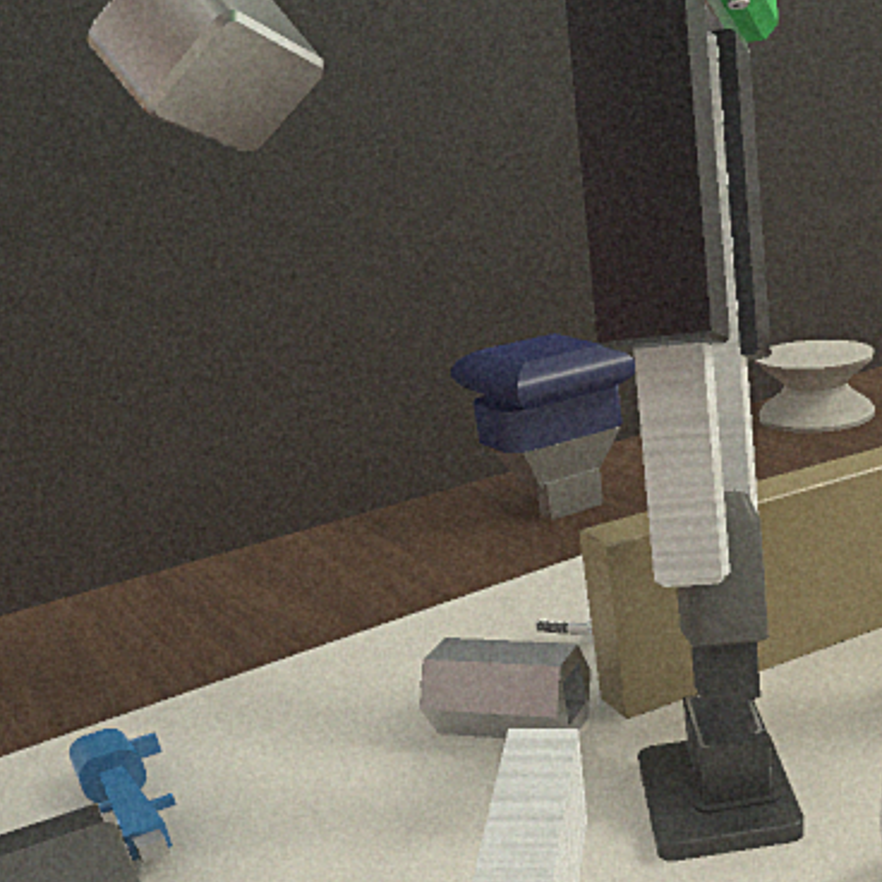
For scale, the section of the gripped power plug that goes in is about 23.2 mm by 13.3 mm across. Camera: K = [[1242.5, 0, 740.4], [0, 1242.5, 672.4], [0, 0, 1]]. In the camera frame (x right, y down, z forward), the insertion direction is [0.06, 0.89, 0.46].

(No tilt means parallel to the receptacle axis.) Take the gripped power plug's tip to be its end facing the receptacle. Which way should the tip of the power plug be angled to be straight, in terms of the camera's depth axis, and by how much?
Away from the camera, 16°

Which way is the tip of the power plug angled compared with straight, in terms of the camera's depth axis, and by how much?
Toward the camera, 16°

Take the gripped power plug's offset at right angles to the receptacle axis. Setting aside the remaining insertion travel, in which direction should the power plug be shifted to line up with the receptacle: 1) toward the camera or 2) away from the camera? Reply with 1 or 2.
1

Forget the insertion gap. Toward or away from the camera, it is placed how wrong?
Too far away from the camera
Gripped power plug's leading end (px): [727, 693]
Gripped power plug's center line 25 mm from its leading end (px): [719, 590]
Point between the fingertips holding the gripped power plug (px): [712, 575]
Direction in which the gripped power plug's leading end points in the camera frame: [0.07, 0.98, 0.19]
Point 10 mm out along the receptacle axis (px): [721, 680]
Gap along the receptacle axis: 5 mm
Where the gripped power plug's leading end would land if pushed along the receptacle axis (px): [729, 711]
